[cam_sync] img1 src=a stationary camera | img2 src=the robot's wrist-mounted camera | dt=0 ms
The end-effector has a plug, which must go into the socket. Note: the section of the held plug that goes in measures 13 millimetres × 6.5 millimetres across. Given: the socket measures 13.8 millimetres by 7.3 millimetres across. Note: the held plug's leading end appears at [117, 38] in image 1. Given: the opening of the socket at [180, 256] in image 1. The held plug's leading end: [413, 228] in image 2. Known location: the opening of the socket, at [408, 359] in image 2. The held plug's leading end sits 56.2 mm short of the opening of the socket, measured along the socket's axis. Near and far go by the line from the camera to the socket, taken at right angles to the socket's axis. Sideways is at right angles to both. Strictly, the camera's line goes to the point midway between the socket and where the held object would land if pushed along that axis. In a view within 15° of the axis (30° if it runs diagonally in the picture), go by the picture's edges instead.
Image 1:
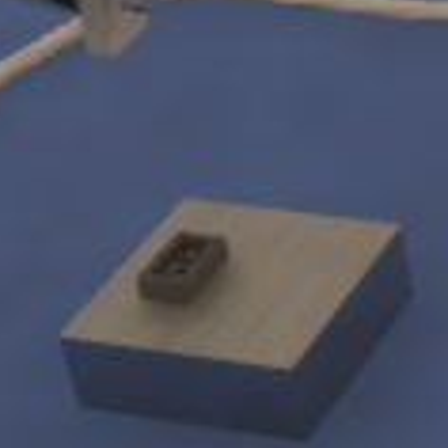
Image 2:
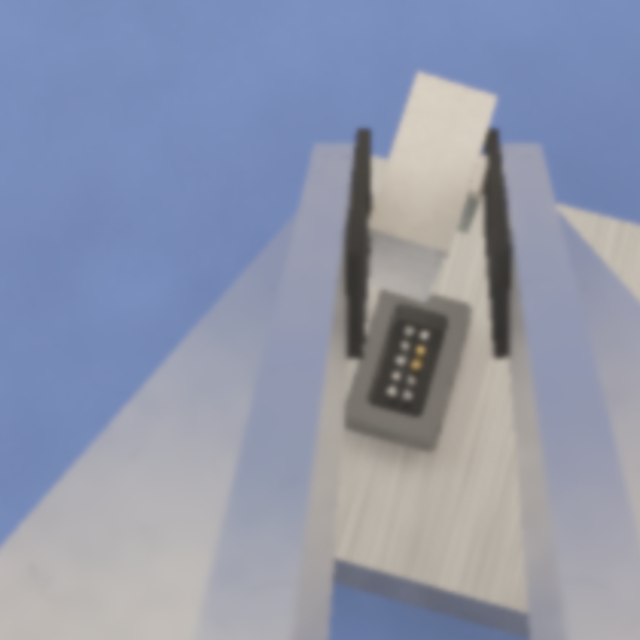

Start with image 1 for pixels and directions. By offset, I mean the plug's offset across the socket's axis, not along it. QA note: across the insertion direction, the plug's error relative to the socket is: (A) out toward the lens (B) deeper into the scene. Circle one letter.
A
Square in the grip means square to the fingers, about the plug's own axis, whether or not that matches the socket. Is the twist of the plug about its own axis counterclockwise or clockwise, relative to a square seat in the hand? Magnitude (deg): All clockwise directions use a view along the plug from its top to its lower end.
17° clockwise
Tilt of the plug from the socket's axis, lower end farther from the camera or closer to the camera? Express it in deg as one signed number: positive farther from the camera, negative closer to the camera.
5
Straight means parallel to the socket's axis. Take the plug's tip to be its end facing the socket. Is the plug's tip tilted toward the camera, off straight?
No.
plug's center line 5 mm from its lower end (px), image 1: [113, 17]
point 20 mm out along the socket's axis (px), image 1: [160, 178]
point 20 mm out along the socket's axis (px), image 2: [409, 307]
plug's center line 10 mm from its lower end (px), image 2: [424, 192]
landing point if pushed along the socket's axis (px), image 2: [410, 395]
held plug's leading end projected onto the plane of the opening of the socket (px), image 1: [176, 269]
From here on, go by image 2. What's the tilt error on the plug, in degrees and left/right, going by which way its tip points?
5° left
